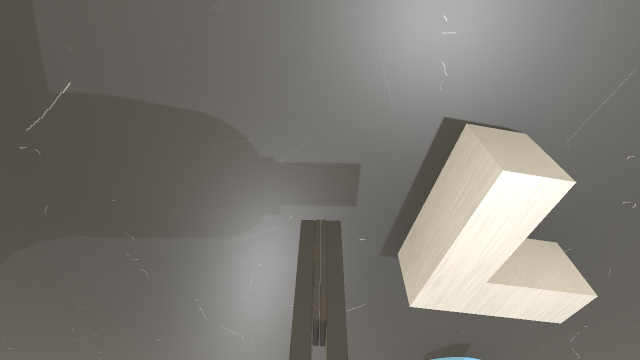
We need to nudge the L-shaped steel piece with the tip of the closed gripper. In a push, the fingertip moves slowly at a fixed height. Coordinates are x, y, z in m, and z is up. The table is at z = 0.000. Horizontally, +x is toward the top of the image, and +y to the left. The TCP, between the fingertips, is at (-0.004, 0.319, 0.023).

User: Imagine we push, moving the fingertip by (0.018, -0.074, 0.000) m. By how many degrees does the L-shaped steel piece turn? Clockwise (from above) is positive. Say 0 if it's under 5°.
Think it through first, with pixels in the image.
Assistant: The push goes from (320, 233) to (535, 199).
In the image, it goes mostly right.
The center of mass is at (483, 248). Projected to the push's height, it's at (491, 265).
The push's line passes above the center of mass.
Pushing right, above the center of mass, turns it clockwise.
Answer: 32
